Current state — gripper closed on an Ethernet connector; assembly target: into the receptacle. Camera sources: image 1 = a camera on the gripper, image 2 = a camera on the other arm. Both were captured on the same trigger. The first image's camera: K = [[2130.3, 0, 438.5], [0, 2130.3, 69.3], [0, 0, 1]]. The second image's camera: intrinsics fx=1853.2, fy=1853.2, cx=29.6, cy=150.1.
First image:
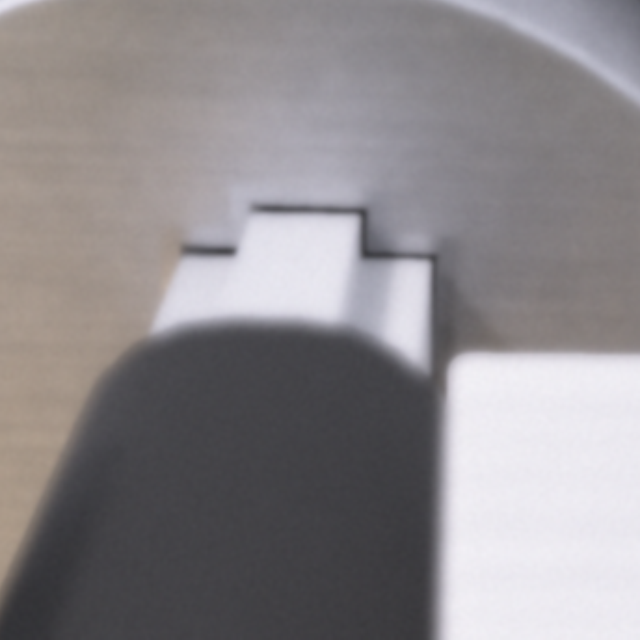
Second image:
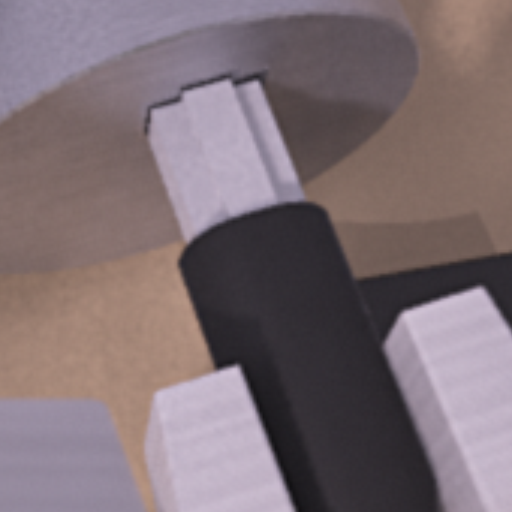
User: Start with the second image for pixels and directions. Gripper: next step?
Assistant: It's lined up and straight, so push it straight in.
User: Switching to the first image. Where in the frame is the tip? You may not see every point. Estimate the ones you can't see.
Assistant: [307, 321]
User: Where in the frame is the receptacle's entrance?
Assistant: [308, 317]
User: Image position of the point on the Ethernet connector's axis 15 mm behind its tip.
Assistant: [271, 472]
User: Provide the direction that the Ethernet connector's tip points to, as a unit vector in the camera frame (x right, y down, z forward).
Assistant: [0.04, -0.30, 0.95]
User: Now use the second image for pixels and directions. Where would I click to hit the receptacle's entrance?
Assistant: [200, 104]
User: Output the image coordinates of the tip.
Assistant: [201, 107]
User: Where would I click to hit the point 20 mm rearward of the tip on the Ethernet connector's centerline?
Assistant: [267, 279]
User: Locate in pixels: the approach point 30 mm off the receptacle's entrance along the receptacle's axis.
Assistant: [305, 368]
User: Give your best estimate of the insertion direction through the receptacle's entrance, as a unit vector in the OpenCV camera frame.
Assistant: [-0.30, -0.87, 0.39]
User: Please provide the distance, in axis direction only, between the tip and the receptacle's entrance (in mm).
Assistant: 0.3 mm
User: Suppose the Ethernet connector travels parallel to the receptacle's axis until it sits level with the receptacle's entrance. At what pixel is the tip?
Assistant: [200, 105]
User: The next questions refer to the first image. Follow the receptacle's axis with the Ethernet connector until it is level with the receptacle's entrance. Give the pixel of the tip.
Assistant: [308, 319]
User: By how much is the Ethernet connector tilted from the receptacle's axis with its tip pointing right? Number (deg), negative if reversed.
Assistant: 1
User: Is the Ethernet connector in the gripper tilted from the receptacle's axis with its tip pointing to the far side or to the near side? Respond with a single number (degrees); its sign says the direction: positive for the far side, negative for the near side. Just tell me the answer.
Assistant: 1
